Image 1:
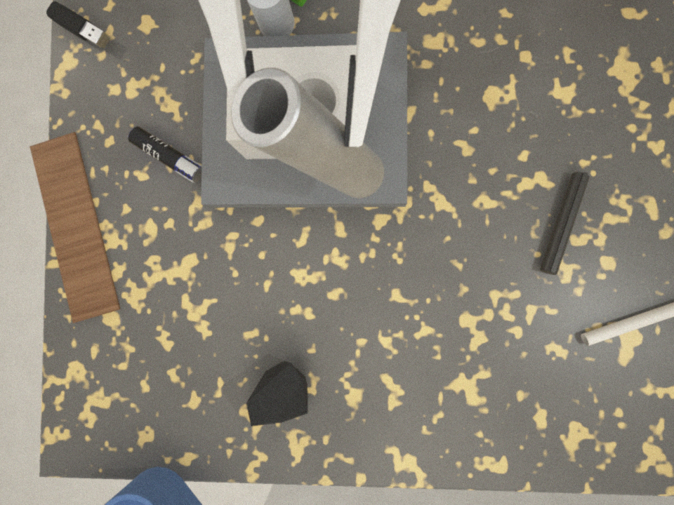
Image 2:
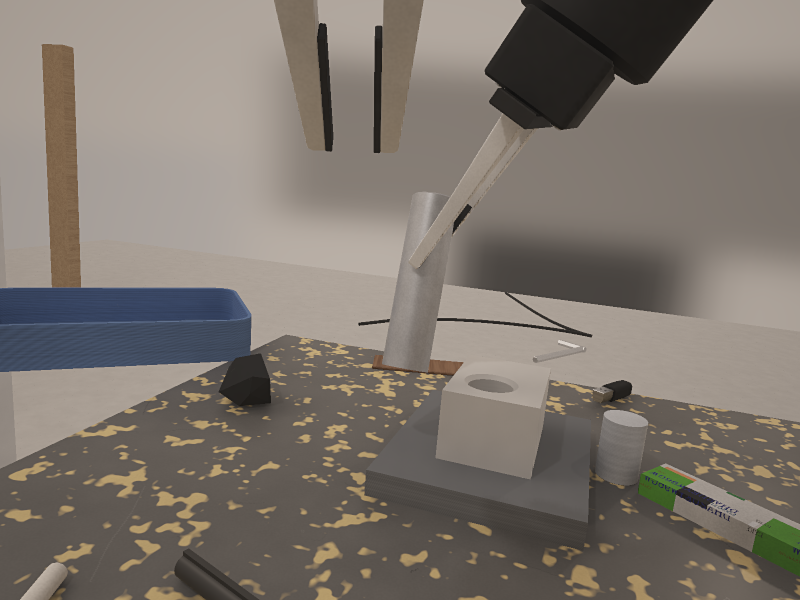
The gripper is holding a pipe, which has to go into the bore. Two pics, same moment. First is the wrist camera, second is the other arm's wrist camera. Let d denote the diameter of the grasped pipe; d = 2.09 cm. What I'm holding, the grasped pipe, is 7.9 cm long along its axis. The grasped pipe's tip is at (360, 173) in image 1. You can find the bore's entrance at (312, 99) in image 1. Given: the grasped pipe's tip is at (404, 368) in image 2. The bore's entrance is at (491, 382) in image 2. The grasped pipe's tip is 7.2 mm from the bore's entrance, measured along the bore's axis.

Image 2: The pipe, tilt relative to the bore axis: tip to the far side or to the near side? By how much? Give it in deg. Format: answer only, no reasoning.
17° to the near side
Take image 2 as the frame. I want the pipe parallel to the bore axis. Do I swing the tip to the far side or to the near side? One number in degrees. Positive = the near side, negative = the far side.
-17
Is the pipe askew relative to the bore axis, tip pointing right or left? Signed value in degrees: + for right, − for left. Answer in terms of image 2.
-4
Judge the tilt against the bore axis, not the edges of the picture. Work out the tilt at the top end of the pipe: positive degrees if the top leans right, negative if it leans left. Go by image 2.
+4°
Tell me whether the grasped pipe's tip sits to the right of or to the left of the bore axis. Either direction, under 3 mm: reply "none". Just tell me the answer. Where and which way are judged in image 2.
Left
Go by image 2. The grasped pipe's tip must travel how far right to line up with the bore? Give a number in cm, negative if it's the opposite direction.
+4.0
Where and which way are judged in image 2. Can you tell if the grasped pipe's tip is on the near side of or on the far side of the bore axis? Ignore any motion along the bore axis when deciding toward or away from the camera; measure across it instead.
Near side
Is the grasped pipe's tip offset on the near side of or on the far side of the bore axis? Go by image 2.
Near side
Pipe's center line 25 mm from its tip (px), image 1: (339, 159)
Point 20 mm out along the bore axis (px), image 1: (306, 79)
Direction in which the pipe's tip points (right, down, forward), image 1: [0.37, 0.05, 0.93]
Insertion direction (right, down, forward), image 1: [0.07, 0.05, 1.00]
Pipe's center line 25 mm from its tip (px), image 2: (414, 313)
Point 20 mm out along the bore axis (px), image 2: (496, 341)
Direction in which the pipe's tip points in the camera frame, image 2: [-0.18, 0.98, -0.09]
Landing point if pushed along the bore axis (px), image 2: (403, 383)
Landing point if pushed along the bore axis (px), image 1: (360, 177)
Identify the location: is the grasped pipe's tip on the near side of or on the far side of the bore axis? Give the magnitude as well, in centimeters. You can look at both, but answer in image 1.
4.0 cm to the near side
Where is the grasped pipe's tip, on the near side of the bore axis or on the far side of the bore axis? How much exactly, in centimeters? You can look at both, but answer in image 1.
4.0 cm to the near side
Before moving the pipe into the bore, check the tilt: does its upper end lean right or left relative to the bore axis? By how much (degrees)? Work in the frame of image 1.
17° left
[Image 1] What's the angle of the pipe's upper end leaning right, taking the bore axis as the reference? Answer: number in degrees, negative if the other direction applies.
-17
